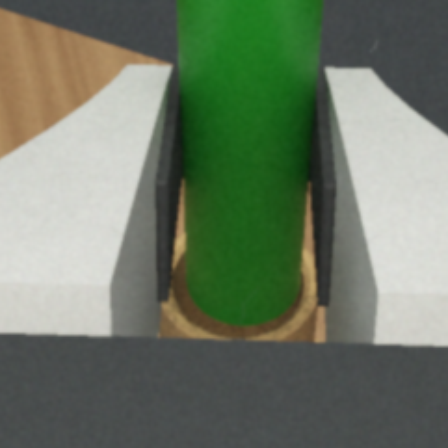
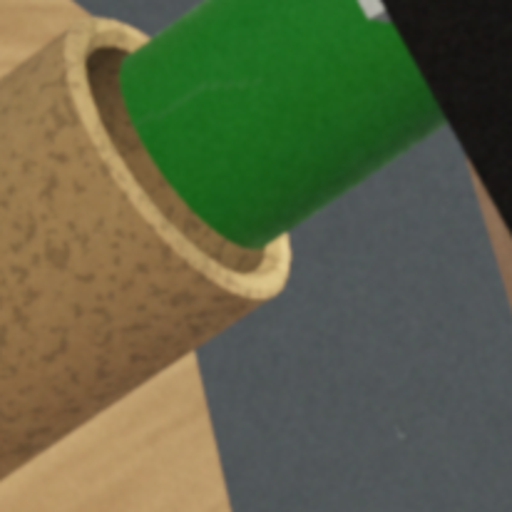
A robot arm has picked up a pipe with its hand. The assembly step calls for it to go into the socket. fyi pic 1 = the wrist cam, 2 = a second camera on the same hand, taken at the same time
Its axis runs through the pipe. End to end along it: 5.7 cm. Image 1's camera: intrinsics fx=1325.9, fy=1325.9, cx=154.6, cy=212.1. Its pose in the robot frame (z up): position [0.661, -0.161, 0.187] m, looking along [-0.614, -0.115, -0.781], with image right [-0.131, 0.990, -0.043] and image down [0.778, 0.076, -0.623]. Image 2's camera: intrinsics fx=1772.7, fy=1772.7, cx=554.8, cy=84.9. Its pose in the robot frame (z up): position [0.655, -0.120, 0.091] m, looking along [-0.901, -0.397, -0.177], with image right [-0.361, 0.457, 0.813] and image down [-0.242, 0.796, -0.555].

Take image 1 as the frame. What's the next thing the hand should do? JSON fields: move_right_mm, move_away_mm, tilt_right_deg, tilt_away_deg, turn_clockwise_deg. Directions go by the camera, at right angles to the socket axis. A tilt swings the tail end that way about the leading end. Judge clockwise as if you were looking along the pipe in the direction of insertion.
{"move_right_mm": -0.7, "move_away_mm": 0.8, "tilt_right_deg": 0, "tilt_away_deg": 0, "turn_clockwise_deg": 0}
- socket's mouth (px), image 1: (237, 278)
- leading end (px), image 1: (243, 278)
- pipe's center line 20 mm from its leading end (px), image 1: (245, 173)
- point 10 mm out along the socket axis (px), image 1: (238, 229)
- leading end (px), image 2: (199, 150)
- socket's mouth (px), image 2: (187, 152)
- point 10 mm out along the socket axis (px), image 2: (316, 61)
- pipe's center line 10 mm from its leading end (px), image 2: (330, 58)
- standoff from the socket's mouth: 1 mm
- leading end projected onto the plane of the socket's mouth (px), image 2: (185, 159)
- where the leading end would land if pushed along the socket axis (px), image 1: (243, 283)
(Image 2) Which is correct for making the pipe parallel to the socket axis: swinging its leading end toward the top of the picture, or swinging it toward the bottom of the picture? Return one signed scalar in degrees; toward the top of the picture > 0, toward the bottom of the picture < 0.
-0.4
